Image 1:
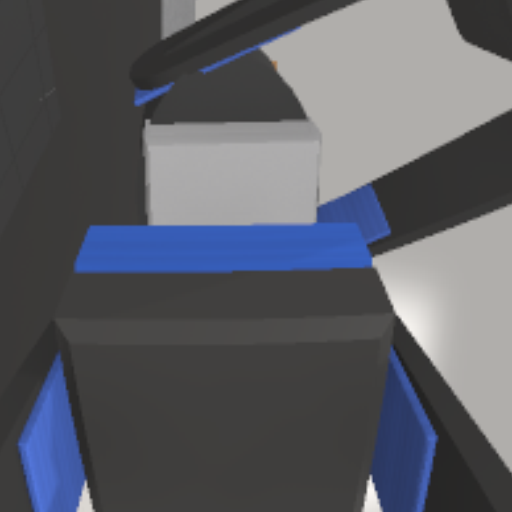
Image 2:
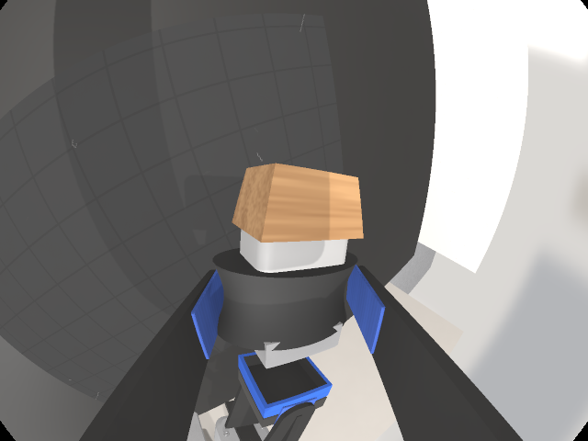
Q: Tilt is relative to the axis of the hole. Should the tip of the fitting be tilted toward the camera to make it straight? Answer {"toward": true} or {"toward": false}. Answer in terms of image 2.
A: {"toward": false}
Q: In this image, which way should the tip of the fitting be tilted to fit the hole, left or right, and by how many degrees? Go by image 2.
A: Left, 3 degrees
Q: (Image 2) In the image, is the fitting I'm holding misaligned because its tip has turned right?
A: Yes
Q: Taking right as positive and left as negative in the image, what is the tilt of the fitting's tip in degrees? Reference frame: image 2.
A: 3°
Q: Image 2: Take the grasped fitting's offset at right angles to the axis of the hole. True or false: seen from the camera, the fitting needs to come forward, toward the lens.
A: False
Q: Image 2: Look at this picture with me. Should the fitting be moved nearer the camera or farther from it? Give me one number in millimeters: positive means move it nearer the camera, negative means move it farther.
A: -4 mm
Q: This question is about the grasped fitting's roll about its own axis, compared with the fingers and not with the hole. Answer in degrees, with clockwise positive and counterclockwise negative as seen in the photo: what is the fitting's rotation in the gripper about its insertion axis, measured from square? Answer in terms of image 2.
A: -27°
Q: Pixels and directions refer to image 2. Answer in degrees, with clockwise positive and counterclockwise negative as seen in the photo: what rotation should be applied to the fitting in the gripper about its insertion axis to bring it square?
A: +27°
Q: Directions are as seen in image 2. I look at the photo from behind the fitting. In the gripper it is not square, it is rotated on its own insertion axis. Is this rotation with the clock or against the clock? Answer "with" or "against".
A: against
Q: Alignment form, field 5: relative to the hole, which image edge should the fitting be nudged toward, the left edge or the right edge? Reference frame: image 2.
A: Right edge
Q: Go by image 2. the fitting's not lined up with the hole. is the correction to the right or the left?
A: to the right
